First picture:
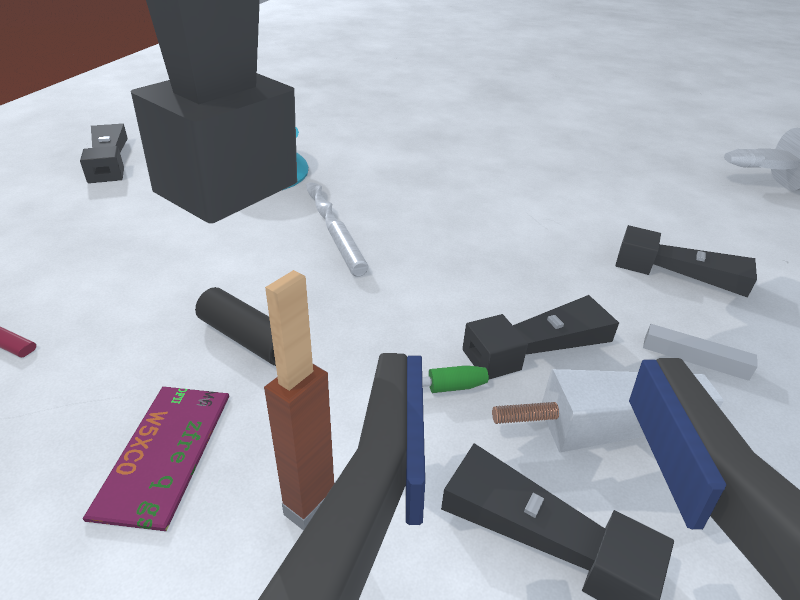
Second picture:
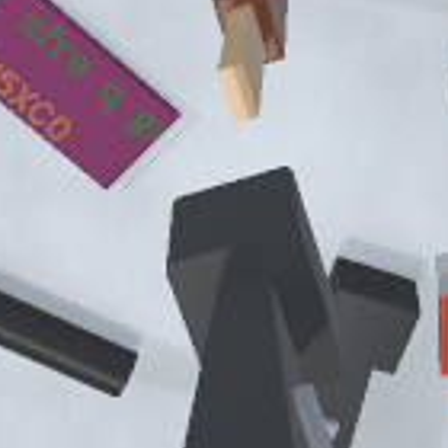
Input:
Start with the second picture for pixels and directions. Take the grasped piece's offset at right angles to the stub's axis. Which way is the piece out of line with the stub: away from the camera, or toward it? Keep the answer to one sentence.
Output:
It is out of line away from the camera.

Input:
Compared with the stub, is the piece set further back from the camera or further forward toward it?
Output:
Further back

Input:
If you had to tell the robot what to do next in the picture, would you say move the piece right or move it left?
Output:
I'd say move it left.

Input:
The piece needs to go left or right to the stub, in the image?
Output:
Left

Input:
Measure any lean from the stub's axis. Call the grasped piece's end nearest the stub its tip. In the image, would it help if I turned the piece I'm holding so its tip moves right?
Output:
Yes
